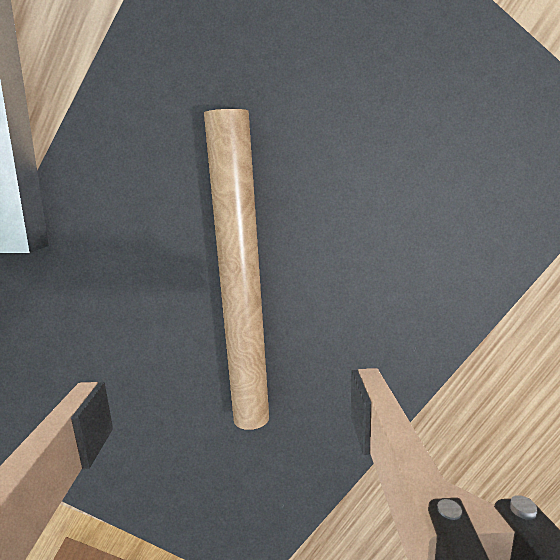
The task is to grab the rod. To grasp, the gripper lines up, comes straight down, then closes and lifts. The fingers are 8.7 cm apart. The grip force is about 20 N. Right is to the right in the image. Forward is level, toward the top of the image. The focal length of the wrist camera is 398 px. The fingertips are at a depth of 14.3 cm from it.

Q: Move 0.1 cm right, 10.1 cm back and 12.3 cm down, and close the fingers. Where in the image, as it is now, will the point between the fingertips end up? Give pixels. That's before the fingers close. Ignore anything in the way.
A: (252, 424)

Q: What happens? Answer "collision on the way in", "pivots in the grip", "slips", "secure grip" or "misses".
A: secure grip
